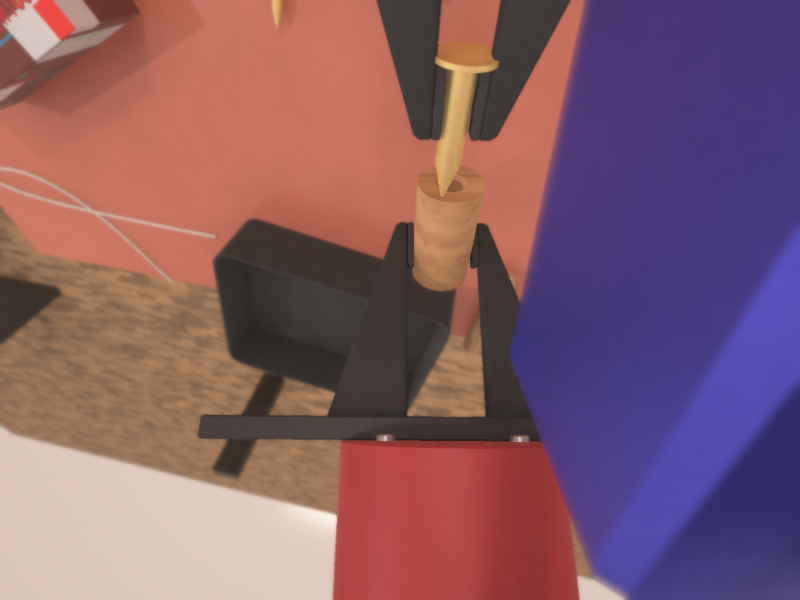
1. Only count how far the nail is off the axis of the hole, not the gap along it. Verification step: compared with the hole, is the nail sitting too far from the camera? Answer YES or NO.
NO
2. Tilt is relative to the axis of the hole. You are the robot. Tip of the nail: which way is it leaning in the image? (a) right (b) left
b
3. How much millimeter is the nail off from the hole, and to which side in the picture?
1.9 mm to the left
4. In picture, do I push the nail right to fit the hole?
Yes
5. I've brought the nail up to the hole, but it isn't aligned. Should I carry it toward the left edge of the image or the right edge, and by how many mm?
The right edge, 1.9 mm
